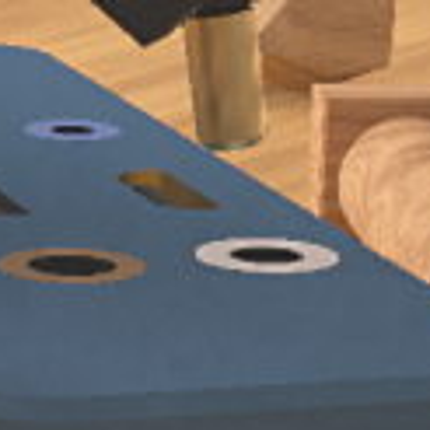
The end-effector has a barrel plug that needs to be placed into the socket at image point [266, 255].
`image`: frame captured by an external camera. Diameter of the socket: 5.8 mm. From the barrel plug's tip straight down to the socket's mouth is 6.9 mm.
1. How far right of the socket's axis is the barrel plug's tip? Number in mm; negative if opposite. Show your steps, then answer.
Bottom at (234, 146), socket at (266, 255)
Gap along the axis ≈ 6.9 mm
Pushed straight in, it lands at (230, 235)
Its miss has a component of 36.8 px left
Scale that way ≈ 13.24 px/mm
Offset = 36.8 / 13.24 = 2.8 mm
Answer: -2.8

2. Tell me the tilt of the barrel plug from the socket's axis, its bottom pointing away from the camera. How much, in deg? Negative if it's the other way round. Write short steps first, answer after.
If it were straight, the barrel plug would be seen about 78° from end-on
It's seen about 81° from end-on
Its back end leans 81 - 78 = 3° farther from the camera, so its bottom points closer to the camera
Answer: -3

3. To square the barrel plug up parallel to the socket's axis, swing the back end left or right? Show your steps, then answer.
Bottom at (234, 146)
10 mm back along its center line: (217, 14)
If it were straight, that would be at (239, 14)
The difference has a component of 21.8 px left
At about 13.35 px/mm, that's 21.8 / 13.35 = 1.6 mm
Its back end leans asin(1.6 / 10) = 9° that way, so its bottom points right
Answer: right

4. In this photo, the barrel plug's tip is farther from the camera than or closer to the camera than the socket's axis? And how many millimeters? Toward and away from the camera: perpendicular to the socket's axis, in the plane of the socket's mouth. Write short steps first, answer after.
Bottom at (234, 146), socket at (266, 255)
Gap along the axis ≈ 6.9 mm
Pushed straight in, it lands at (230, 235)
Its miss has a component of 18.6 px farther from the camera
Scale that way ≈ 3.02 px/mm
Offset = 18.6 / 3.02 = 6.2 mm
Answer: farther, 6.2 mm
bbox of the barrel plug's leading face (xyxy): [209, 141, 259, 151]
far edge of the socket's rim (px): (267, 247)
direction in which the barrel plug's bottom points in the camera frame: [0.13, 0.95, 0.30]
